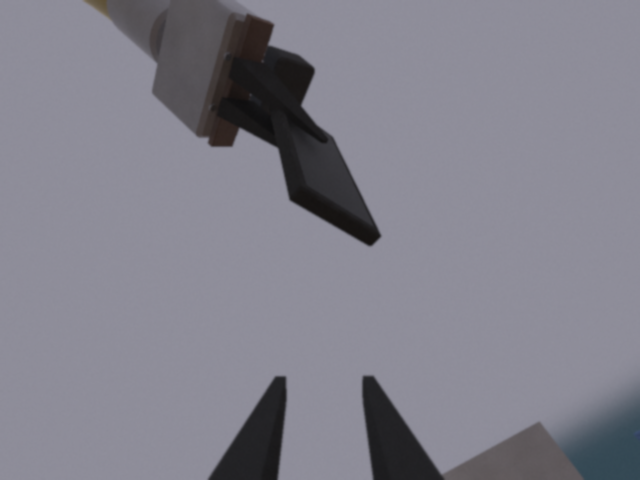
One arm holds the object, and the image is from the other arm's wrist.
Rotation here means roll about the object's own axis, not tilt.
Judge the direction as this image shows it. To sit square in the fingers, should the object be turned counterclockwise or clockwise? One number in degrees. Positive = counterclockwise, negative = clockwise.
15
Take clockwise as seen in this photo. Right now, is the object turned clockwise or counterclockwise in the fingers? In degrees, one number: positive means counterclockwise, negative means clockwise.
-15
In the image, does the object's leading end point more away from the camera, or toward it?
Toward
